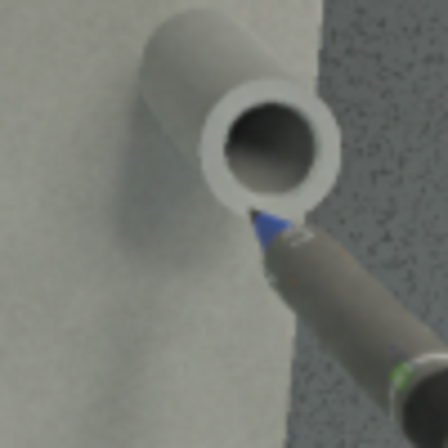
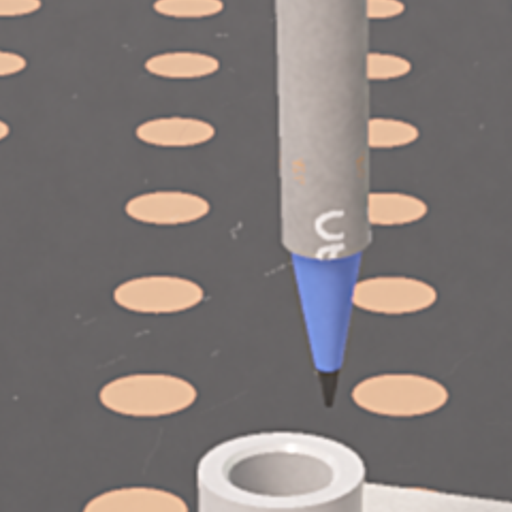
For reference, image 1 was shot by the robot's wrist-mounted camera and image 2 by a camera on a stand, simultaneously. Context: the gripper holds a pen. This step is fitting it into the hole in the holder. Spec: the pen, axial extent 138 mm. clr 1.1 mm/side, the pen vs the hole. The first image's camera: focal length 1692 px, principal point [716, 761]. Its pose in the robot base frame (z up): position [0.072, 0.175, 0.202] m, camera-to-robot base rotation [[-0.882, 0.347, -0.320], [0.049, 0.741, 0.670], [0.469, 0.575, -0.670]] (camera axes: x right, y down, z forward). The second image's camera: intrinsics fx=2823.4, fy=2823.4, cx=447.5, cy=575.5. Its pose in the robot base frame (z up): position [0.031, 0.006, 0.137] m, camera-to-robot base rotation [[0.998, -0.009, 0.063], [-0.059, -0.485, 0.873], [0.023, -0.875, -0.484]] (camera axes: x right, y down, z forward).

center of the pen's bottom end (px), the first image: [252, 212]
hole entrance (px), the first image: [272, 152]
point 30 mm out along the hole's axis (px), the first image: [360, 252]
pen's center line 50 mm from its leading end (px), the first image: [414, 379]
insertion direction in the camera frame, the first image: [-0.47, -0.58, 0.67]
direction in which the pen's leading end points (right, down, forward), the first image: [-0.48, -0.53, 0.70]
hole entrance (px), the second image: [281, 469]
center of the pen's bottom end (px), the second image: [329, 405]
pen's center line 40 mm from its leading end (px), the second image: [322, 11]
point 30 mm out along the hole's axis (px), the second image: [279, 175]
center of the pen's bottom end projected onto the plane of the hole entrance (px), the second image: [329, 451]
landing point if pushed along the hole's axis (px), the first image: [239, 196]

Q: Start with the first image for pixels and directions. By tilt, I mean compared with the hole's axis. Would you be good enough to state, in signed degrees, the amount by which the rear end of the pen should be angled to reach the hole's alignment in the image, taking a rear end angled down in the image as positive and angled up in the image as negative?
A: +3°

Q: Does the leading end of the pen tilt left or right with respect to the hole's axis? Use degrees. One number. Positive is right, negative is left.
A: -1

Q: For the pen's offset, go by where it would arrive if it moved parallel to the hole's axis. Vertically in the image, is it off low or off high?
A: Low

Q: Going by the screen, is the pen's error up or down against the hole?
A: The error is down on the screen.
